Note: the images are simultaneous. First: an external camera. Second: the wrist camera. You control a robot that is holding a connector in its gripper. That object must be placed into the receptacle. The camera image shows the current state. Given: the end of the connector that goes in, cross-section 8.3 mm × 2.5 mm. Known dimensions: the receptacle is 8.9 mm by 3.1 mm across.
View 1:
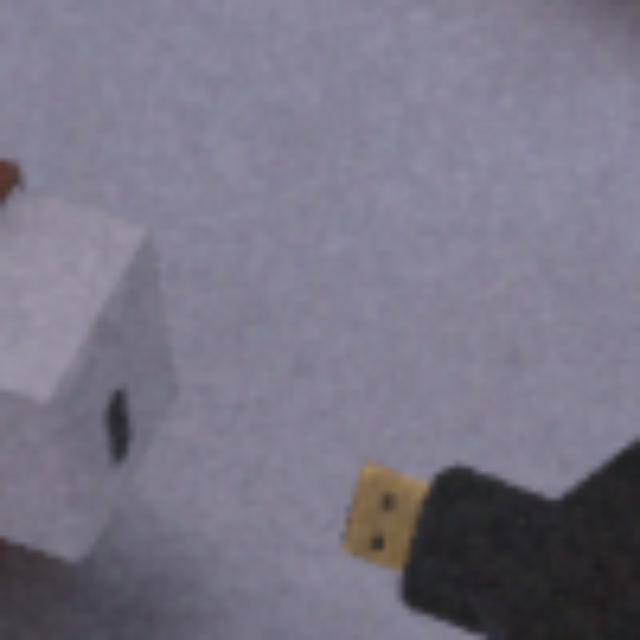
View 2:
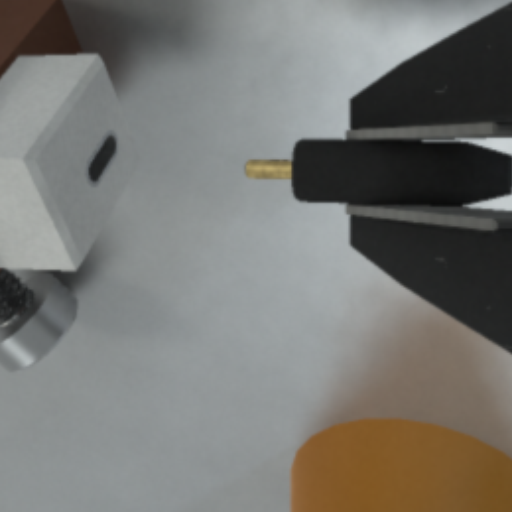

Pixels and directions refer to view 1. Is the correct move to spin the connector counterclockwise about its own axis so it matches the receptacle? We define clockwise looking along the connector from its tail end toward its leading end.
yes

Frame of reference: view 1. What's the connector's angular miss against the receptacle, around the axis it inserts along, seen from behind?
39.1 degrees clockwise

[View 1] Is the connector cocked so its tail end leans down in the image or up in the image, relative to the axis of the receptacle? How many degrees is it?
2.4° down

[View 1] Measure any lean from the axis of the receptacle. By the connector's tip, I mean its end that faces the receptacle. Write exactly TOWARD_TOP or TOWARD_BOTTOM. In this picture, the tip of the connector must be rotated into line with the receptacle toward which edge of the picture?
TOWARD_BOTTOM

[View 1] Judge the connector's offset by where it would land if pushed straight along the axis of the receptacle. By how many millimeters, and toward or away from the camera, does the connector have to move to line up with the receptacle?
1.5 mm away from the camera.

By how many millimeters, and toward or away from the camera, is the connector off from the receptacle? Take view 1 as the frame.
1.5 mm toward the camera.
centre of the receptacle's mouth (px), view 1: (118, 425)
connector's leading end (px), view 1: (354, 505)
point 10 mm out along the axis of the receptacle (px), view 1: (221, 460)
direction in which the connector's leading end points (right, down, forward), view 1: [-0.90, -0.29, 0.33]
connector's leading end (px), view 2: (255, 168)
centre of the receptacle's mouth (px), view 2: (102, 158)
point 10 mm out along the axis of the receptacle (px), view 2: (166, 158)
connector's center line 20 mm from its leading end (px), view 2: (401, 172)
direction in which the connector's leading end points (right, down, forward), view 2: [-0.97, -0.02, 0.24]
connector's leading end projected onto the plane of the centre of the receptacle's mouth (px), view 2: (100, 168)
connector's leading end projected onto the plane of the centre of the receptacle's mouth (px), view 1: (112, 424)
